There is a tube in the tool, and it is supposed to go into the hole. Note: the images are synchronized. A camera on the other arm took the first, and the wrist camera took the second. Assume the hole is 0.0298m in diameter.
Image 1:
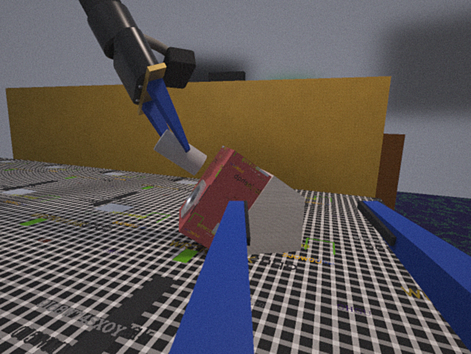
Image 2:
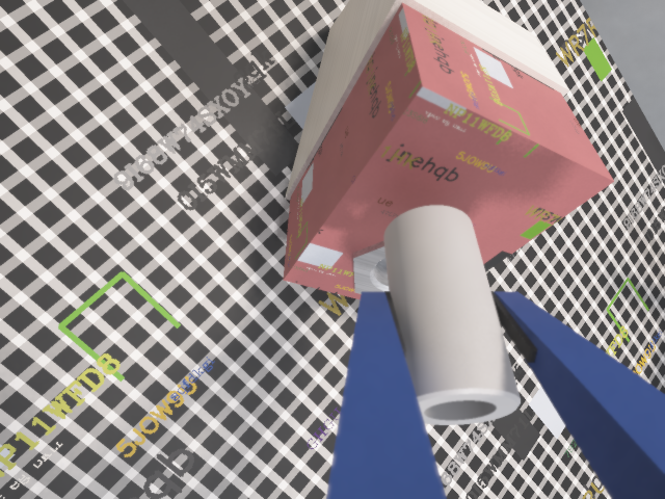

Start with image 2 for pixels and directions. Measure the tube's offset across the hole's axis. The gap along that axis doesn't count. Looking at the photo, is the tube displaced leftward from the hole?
No
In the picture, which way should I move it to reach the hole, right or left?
left
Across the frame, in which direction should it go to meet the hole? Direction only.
left
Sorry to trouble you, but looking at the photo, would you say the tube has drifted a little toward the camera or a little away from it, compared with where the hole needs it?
toward
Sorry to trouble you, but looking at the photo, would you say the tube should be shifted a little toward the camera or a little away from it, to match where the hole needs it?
away
